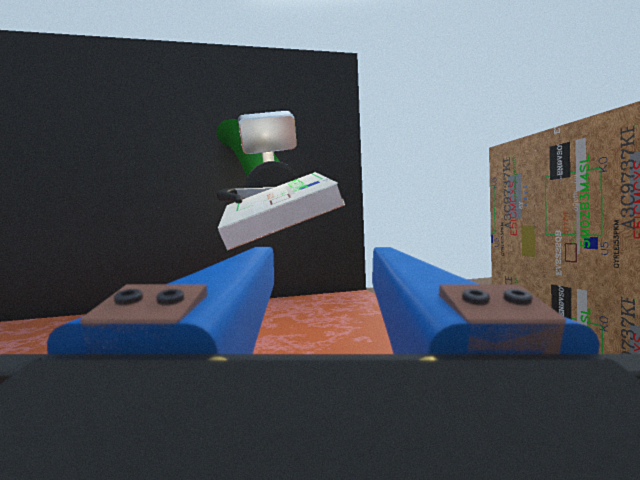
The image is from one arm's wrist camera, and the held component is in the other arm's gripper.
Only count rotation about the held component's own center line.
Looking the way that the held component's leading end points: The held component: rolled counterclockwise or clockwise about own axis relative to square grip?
clockwise

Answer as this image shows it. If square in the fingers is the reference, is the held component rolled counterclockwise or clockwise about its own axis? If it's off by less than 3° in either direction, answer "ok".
counterclockwise
